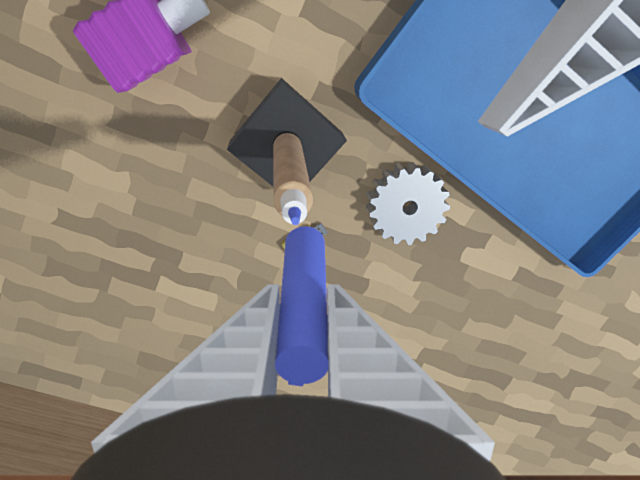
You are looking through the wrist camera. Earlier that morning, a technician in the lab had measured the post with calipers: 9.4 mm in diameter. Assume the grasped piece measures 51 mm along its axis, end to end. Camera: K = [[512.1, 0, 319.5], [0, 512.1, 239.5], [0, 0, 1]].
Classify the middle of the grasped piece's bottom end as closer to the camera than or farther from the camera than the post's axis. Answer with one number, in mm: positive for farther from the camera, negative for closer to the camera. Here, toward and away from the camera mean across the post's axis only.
2.5

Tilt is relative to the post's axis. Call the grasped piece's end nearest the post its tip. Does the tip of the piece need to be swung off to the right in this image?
No.

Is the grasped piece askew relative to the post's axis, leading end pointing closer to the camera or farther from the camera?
Closer

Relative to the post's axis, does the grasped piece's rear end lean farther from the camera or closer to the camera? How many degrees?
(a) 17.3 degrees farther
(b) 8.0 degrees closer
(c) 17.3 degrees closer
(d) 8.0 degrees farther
d

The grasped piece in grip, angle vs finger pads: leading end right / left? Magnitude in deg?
0.7 degrees left

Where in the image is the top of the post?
[295, 221]

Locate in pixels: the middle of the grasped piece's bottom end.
[305, 242]

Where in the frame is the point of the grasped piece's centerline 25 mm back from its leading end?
[303, 292]

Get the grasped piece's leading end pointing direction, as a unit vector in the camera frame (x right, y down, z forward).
[-0.01, -0.53, 0.85]

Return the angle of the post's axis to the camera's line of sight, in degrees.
21.8

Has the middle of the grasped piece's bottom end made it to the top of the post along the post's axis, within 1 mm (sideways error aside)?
No

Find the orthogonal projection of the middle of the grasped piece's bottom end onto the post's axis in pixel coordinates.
[297, 236]

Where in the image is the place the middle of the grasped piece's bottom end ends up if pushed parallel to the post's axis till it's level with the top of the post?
[302, 227]

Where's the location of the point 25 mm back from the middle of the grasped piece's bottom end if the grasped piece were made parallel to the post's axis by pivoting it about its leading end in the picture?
[310, 281]

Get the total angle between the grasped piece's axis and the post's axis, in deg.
9.4
